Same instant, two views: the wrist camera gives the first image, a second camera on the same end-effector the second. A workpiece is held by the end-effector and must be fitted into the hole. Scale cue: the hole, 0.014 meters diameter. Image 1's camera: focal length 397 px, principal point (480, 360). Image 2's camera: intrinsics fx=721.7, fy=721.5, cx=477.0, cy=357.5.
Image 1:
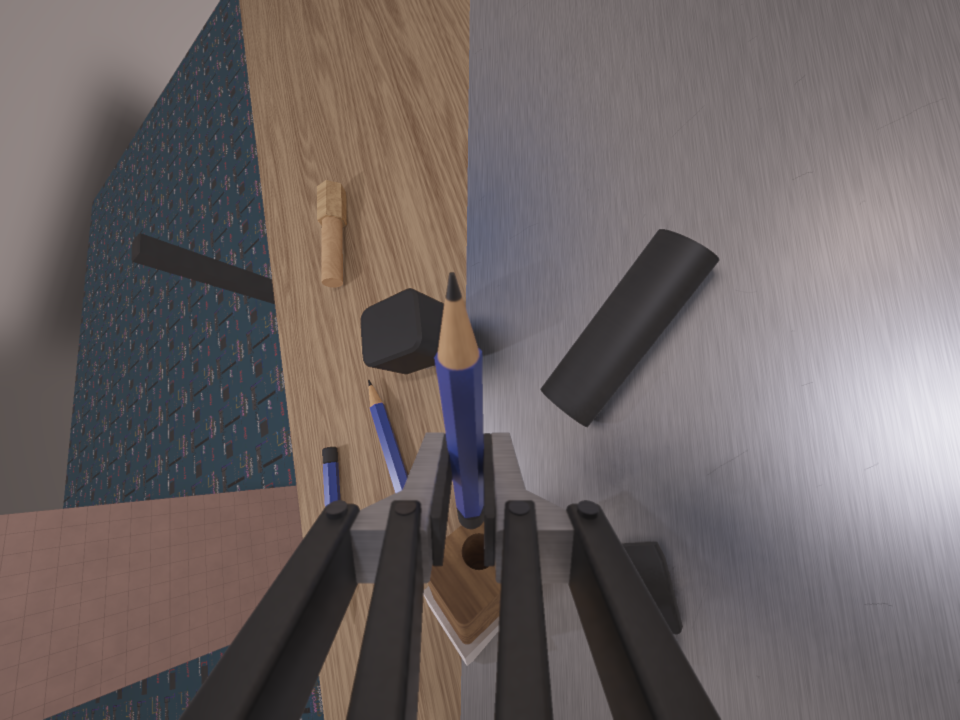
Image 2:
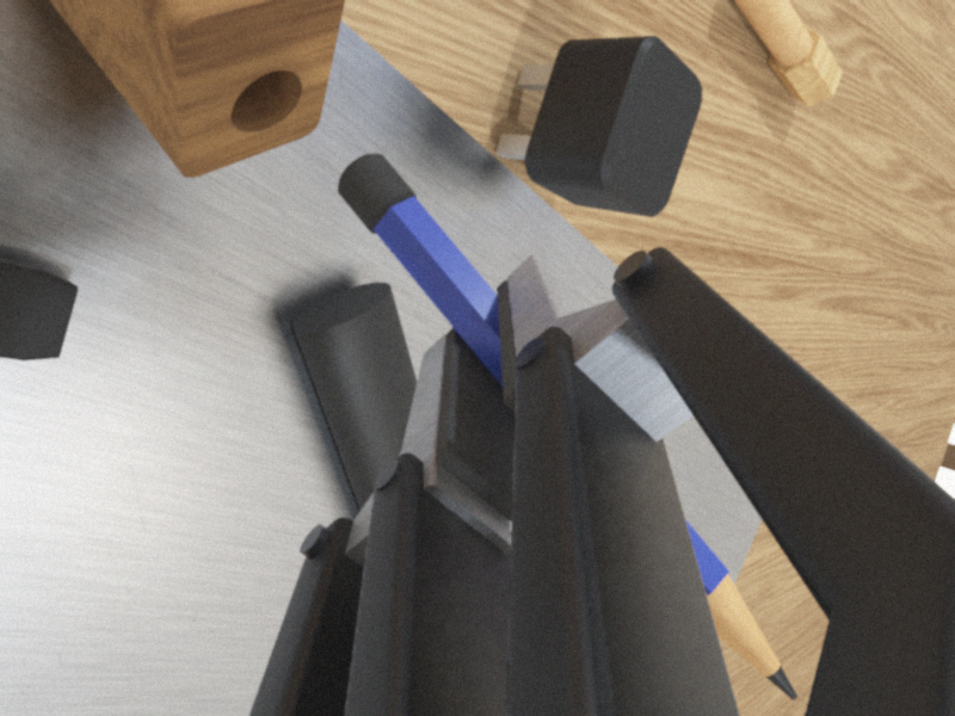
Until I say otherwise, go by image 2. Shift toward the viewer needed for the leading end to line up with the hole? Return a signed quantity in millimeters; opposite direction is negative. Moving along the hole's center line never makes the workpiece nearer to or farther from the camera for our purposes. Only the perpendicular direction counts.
+6.1

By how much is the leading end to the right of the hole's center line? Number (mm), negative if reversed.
+4.9

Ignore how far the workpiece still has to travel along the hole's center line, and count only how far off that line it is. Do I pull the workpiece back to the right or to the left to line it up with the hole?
left

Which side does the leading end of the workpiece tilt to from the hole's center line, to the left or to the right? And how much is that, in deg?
Left, 1°

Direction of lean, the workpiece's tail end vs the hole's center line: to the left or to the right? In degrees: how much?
Right, 1°
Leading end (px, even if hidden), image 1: (471, 516)
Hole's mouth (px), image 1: (479, 551)
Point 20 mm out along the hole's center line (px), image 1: (478, 533)
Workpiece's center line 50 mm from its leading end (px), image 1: (466, 449)
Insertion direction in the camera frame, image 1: [0.01, 0.68, 0.74]
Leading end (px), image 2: (358, 171)
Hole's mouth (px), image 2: (267, 103)
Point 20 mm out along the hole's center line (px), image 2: (336, 189)
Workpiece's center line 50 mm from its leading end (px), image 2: (540, 390)
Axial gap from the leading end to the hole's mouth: 17.1 mm
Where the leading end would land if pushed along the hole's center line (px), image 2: (301, 101)
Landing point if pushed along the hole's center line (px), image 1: (472, 532)
